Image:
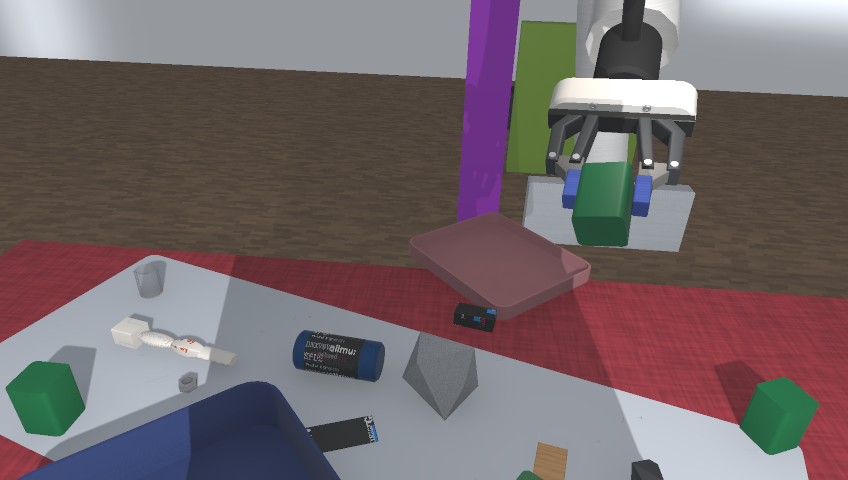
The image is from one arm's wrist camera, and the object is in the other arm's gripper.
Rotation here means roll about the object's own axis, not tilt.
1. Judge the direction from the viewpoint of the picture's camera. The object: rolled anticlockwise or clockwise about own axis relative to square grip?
Anticlockwise
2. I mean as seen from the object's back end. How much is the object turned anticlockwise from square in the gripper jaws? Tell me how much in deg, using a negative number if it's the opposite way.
-10
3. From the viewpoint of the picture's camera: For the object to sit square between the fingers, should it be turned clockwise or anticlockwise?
Clockwise
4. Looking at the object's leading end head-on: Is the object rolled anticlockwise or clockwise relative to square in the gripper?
Anticlockwise
